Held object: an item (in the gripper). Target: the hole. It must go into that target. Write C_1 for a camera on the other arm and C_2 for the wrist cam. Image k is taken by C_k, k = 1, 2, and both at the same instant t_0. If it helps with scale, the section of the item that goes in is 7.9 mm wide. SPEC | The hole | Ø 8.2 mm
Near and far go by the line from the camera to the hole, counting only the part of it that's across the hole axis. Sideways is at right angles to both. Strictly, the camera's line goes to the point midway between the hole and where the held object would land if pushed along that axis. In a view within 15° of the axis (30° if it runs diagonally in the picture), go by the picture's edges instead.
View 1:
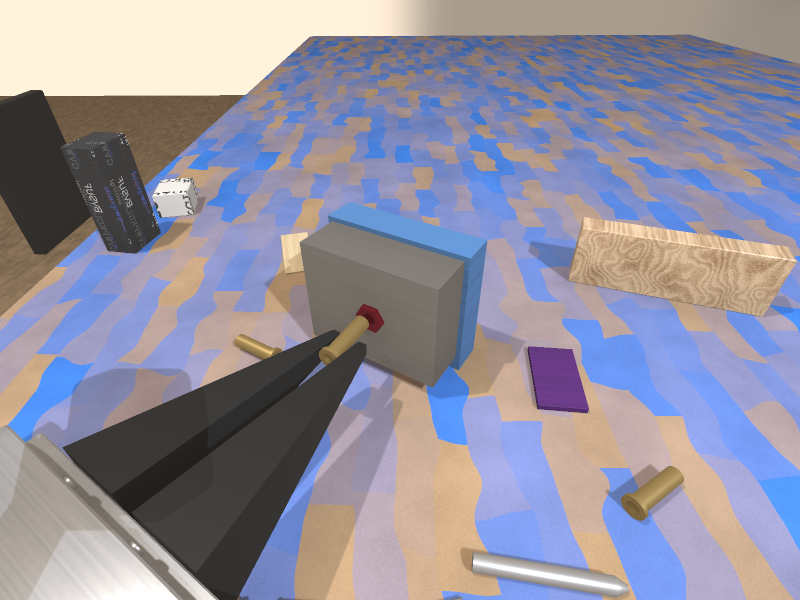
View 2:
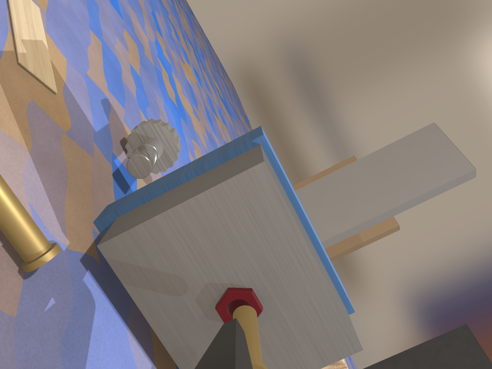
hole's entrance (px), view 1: (368, 320)
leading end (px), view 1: (362, 322)
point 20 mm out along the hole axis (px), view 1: (344, 343)
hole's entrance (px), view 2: (239, 310)
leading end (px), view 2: (244, 315)
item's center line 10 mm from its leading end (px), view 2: (246, 335)
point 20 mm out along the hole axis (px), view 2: (239, 346)
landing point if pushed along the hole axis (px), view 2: (244, 307)
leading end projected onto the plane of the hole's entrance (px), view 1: (368, 316)

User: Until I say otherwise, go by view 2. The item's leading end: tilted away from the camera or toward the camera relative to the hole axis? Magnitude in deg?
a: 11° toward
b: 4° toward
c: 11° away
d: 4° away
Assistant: b

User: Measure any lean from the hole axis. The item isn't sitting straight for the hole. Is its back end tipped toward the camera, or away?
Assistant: Away

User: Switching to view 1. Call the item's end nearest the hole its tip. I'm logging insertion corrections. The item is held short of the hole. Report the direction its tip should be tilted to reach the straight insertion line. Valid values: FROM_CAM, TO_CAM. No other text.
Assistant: TO_CAM

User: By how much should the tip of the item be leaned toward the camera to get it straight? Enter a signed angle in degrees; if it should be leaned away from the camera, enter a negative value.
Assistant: 2°

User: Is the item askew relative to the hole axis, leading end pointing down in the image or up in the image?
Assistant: up

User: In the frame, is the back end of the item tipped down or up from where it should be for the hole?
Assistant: down
